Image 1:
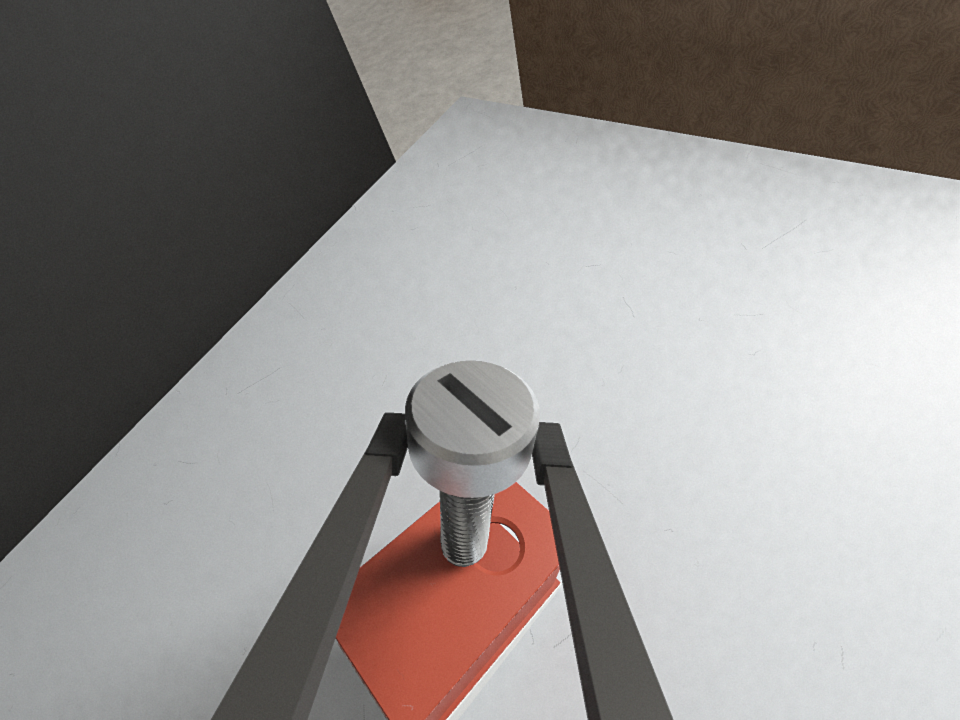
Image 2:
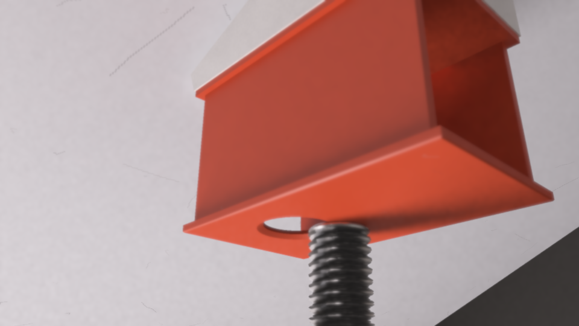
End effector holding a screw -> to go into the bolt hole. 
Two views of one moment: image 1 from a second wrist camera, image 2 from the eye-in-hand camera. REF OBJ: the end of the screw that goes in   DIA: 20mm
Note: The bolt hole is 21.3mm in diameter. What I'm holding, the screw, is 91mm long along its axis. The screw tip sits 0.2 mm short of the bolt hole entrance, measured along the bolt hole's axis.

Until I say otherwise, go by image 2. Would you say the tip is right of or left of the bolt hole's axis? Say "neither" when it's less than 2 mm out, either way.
Right
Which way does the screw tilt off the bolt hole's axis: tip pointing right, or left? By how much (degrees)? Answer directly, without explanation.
0°
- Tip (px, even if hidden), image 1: (463, 543)
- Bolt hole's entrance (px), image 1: (495, 544)
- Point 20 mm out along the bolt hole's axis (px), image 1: (499, 522)
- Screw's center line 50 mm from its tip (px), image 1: (467, 481)
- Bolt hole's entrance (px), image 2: (296, 229)
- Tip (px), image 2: (339, 229)
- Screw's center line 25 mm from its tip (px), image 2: (341, 311)
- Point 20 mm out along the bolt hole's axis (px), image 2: (296, 293)
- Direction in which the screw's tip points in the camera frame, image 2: [0.01, -0.92, 0.40]
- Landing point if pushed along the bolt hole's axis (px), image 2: (339, 228)
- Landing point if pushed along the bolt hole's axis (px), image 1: (463, 544)
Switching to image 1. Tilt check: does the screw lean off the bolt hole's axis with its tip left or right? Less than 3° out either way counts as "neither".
neither
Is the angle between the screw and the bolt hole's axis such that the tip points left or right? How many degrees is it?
0°
